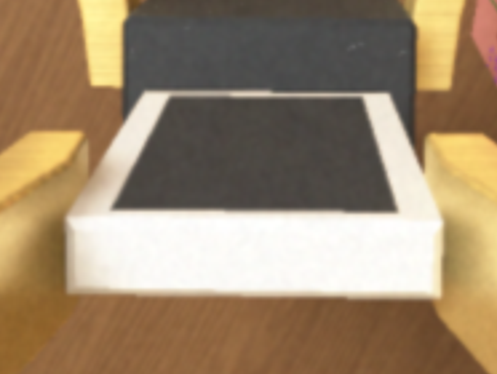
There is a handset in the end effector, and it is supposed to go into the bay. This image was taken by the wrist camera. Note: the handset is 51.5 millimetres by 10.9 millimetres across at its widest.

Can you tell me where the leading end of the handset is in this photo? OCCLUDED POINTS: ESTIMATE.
[266, 116]
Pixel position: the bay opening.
[266, 117]
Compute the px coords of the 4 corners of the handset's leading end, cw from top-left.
[152, 97], [381, 99], [380, 136], [153, 134]
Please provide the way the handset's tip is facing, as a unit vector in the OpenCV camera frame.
[0.02, -0.16, 0.99]
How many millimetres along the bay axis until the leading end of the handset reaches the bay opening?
Can't tell exactly when looking along the axis: about 1 to 30 mm. A look from the side would settle it.
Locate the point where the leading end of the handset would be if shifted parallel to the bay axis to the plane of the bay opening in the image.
[267, 106]
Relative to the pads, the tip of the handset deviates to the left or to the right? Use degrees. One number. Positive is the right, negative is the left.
1
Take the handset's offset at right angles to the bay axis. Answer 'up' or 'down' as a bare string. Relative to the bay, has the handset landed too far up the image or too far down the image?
up
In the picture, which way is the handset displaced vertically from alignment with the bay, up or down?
Up
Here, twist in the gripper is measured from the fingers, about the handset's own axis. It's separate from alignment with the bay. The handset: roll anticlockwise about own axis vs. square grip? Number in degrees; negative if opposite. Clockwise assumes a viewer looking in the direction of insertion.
0
